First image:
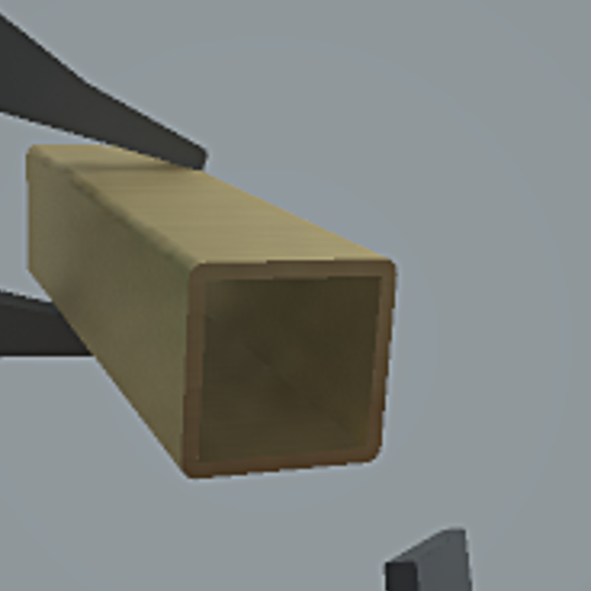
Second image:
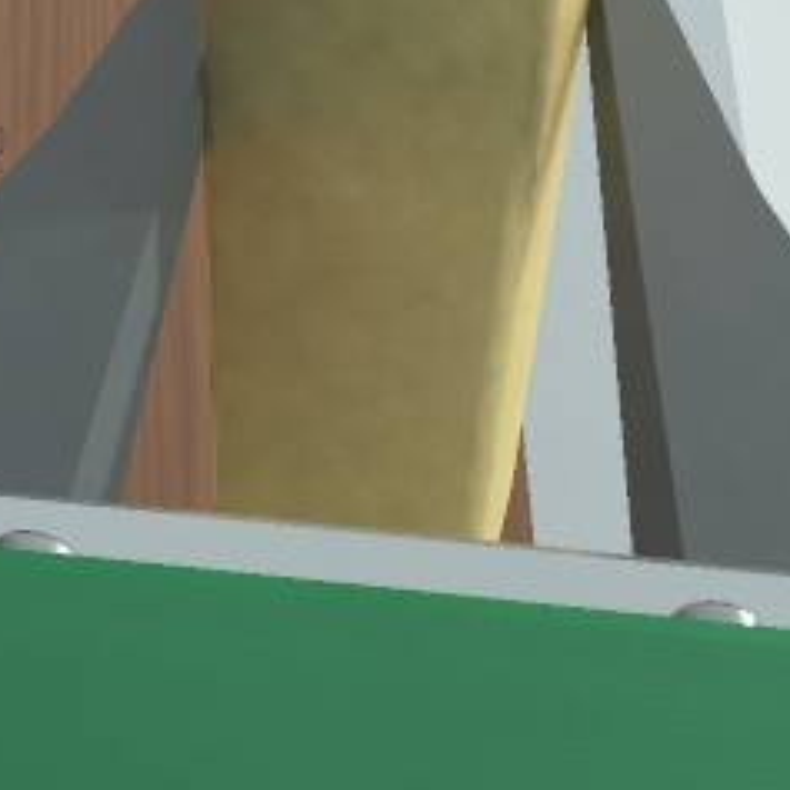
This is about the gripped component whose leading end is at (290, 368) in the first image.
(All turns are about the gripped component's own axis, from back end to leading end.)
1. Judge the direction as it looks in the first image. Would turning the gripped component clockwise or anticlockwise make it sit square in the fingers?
Clockwise
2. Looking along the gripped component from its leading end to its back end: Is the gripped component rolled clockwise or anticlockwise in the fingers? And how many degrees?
Anticlockwise, 15 degrees
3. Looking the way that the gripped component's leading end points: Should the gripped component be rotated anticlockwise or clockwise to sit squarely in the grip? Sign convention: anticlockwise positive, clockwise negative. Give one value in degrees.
15
